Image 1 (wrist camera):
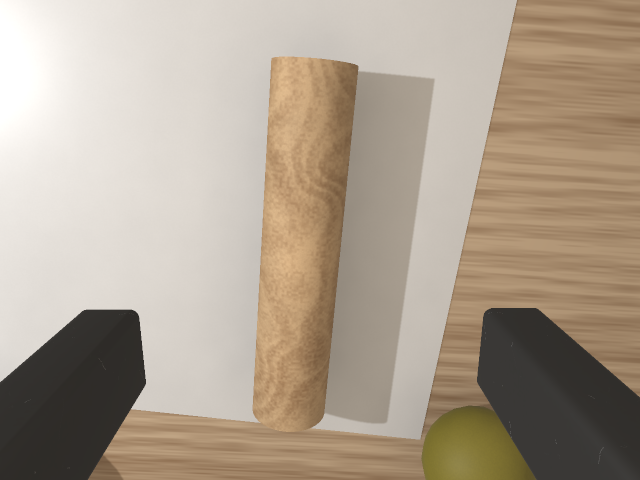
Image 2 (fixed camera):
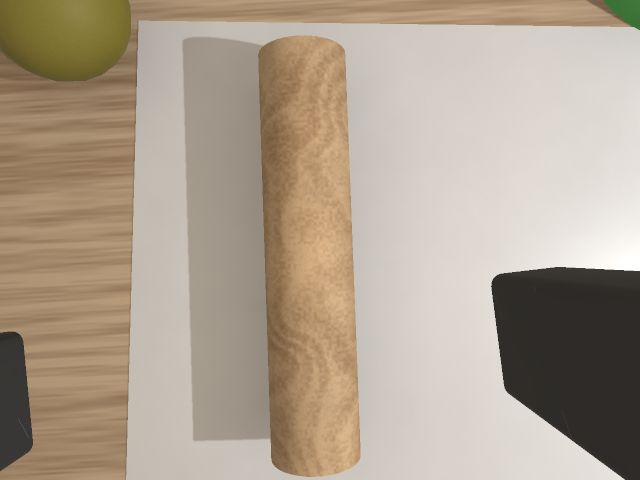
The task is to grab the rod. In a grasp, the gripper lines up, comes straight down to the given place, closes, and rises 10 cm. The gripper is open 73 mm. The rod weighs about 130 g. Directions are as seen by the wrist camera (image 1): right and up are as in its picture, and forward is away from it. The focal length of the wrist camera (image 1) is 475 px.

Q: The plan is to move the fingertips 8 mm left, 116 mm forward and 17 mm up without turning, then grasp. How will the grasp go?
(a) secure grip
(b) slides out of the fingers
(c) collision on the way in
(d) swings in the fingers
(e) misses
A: b

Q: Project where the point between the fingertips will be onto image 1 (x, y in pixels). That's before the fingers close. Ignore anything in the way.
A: (298, 253)

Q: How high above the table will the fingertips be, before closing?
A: 33 mm

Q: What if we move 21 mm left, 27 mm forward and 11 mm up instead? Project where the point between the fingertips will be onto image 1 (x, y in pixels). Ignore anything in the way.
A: (237, 285)

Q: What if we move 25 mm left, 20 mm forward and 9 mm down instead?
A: (217, 364)

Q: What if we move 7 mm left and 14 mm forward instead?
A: (285, 335)
